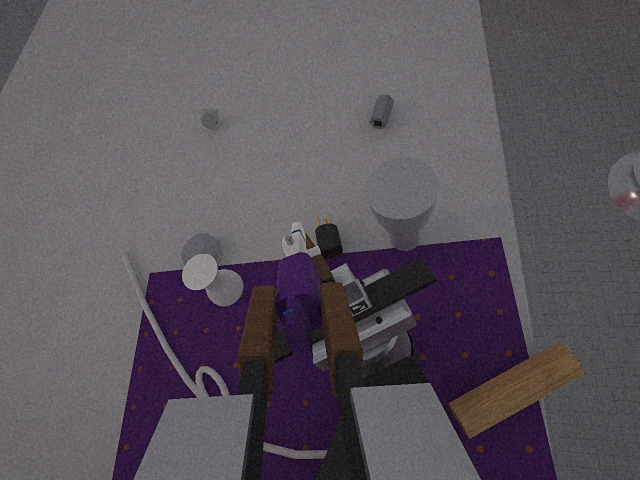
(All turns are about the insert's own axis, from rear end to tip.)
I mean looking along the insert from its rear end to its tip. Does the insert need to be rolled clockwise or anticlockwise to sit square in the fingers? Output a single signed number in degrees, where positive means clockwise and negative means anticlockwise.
20
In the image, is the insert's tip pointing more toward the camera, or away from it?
away
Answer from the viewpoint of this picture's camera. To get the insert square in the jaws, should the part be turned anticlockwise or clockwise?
clockwise
